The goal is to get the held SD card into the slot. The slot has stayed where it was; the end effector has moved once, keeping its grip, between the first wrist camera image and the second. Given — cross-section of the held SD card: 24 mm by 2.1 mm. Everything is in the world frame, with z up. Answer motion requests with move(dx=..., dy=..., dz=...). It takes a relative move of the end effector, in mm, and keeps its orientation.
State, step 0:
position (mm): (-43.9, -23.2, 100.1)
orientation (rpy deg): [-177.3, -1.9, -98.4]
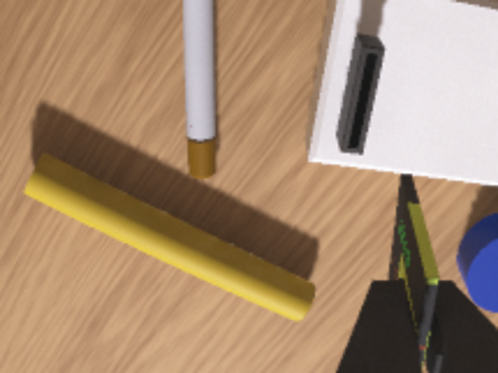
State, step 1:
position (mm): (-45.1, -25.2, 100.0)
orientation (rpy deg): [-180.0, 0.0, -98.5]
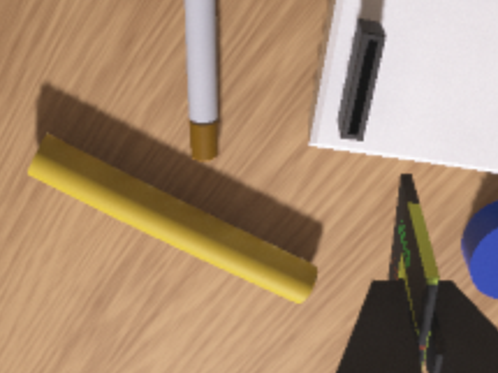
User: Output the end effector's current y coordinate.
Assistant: -25.2 mm
